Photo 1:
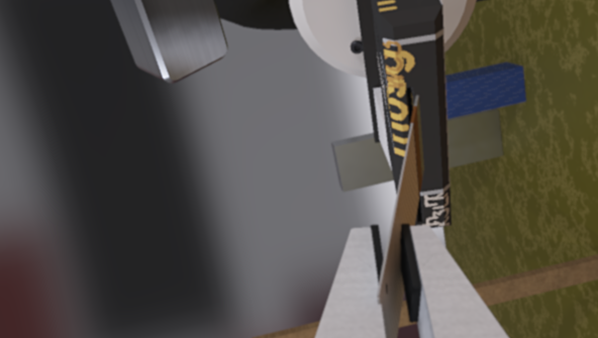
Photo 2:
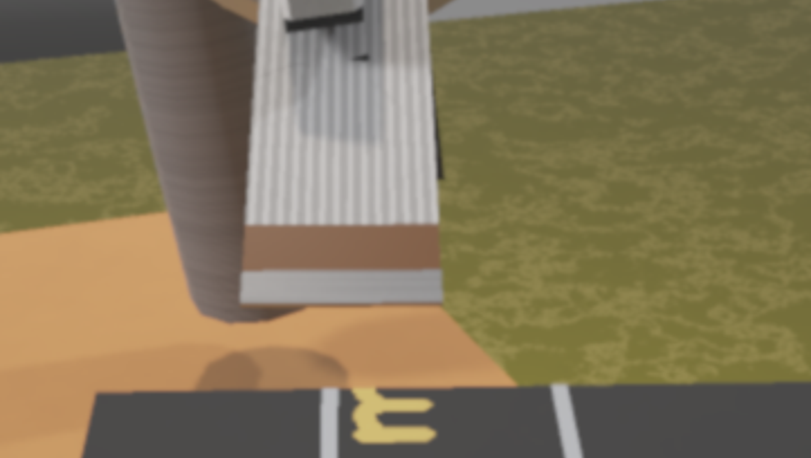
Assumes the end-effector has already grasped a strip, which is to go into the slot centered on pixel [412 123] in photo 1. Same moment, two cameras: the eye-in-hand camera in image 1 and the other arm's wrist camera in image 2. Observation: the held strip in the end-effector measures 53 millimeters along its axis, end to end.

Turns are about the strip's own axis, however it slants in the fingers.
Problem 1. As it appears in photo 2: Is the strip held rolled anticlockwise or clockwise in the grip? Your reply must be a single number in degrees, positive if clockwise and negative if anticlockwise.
8.0
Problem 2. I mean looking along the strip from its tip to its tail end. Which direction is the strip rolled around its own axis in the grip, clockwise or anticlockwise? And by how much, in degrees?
Clockwise, 8.0°
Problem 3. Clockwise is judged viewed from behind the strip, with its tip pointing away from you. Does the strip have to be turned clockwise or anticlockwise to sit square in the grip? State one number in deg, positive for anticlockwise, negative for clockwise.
-8.0
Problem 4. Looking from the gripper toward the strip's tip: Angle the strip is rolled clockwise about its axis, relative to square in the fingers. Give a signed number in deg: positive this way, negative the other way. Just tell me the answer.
-8.0
